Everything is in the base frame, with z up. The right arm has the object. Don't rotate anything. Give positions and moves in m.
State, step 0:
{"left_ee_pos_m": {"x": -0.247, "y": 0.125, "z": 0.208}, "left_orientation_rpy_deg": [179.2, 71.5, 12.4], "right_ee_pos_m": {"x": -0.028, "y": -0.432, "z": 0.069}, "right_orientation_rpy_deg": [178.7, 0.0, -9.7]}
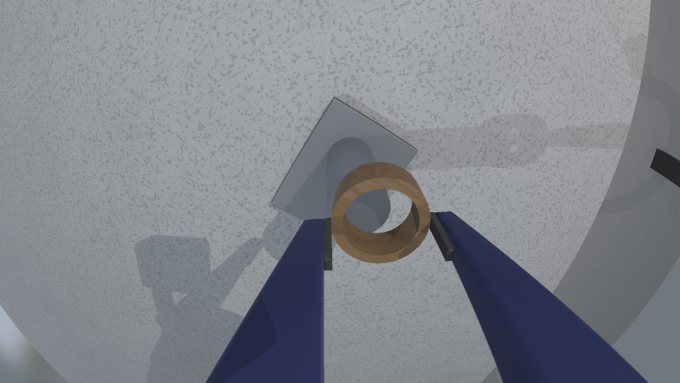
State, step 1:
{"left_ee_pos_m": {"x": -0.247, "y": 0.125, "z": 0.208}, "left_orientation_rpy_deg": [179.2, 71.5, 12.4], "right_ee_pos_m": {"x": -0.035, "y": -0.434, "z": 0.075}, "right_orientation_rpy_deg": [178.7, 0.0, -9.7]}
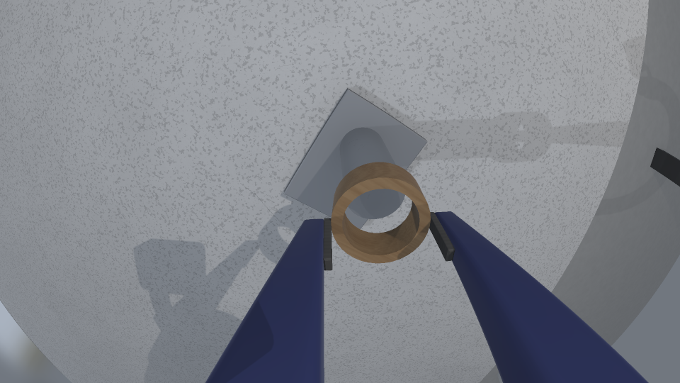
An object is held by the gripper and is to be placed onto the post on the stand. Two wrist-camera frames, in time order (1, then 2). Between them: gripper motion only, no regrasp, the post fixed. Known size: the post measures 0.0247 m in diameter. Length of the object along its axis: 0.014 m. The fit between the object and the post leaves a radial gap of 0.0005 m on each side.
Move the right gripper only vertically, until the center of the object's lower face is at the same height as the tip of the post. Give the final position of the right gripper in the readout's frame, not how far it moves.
{"x": -0.035, "y": -0.434, "z": 0.067}
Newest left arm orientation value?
[179.2, 71.5, 12.4]
